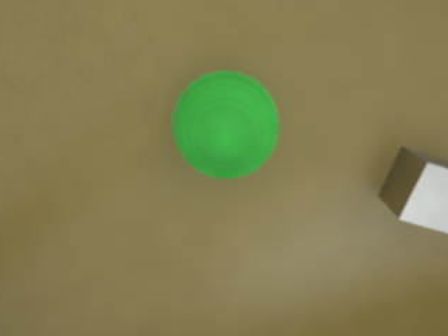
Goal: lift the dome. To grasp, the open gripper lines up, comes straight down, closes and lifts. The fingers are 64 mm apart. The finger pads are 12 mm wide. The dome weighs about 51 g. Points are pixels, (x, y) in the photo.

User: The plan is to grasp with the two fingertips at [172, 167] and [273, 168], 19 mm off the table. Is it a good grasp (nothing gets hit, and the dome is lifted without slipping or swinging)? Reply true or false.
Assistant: false
